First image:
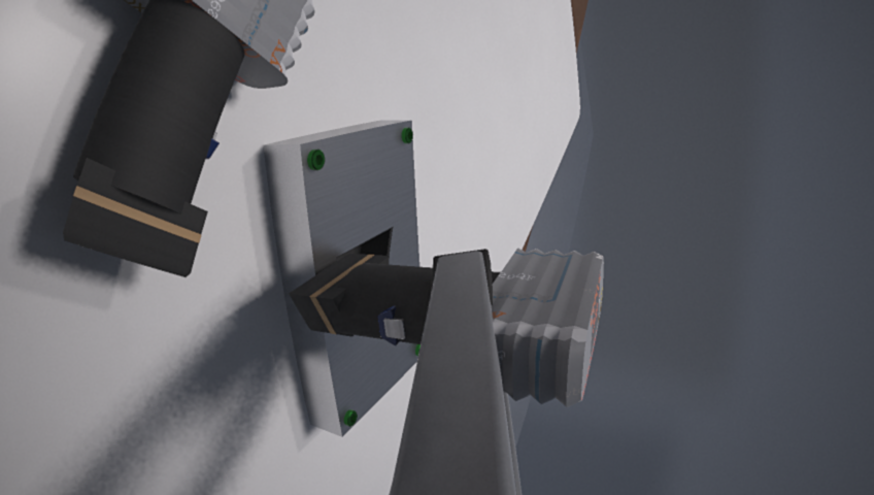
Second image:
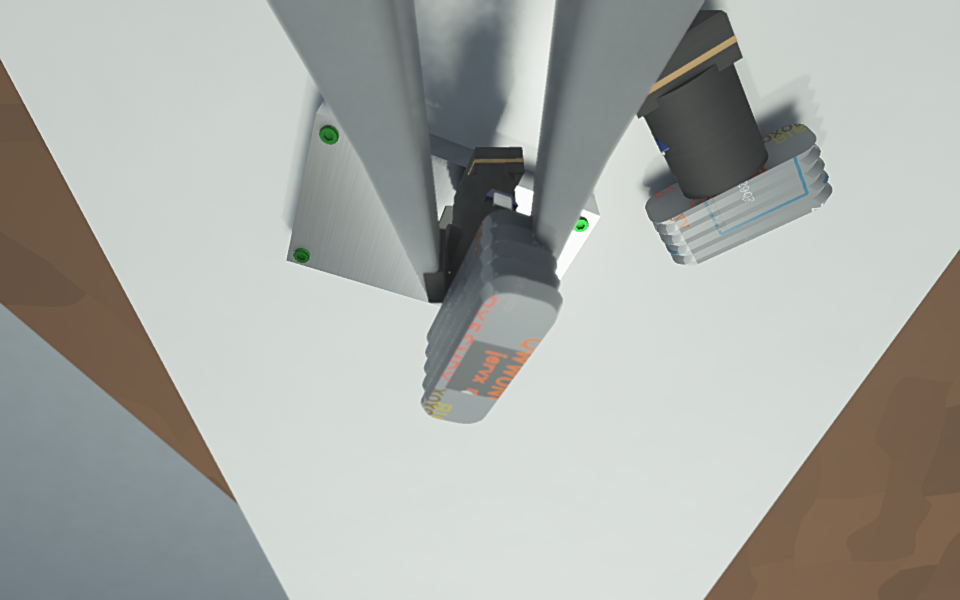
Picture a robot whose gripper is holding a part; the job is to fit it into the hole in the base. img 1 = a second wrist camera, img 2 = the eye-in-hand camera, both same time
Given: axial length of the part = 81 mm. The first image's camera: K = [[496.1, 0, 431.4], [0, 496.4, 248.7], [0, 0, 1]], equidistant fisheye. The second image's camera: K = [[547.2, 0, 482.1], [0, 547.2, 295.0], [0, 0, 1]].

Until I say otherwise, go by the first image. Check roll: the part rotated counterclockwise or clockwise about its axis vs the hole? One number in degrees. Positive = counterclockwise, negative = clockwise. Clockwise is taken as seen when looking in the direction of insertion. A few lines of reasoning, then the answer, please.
Across its tip, its midline runs from (319, 272) to (326, 313)
Matched to the hole, that would run from (319, 272) to (326, 313)
So it's rolled about 0°
Answer: 0
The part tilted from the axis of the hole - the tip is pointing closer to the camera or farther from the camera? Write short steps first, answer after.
If it were straight, the part would be seen about 52° from end-on
It's seen about 55° from end-on
Its rear end leans 55 - 52 = 3° farther from the camera, so its tip points closer to the camera
Answer: closer
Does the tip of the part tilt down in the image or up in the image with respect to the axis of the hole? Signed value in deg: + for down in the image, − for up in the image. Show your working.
Tip at (323, 293)
50 mm back along its center line: (478, 309)
If it were straight, that would be at (473, 324)
The difference has a component of 14.9 px up in the image
At about 3.79 px/mm, that's 14.9 / 3.79 = 3.9 mm
Its rear end leans asin(3.9 / 50) = 4° that way, so its tip points down in the image
Answer: 4
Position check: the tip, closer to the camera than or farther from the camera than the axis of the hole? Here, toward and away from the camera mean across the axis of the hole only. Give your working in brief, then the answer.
The first image: tip at (323, 293), hole at (368, 262)
The second image: tip at (483, 177), hole at (456, 236)
Let g be the gap along the axis, d the offset away from the first image's camera, and s the offset downward in the first image
s ≈ 12.7 mm
In the first image it looks -12.5 mm out along the axis: 0.84 g + 0.55 d - 0.02 s = -12.5
In the second image it looks 7.8 mm across the axis (right is positive): -0.69 d - 0.73 s = 7.8
Solving: g = 1.6 mm, d = -24.7 mm
Answer: closer
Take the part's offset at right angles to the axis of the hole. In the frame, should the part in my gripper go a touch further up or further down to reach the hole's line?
up
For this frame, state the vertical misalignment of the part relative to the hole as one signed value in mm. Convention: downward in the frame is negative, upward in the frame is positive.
-12.7 mm
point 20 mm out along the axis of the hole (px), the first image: (418, 270)
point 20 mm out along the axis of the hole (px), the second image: (453, 268)
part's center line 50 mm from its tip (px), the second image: (483, 279)
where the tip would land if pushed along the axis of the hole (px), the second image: (483, 175)
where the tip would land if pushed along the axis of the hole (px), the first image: (318, 292)
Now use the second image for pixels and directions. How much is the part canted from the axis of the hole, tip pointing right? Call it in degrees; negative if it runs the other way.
-1
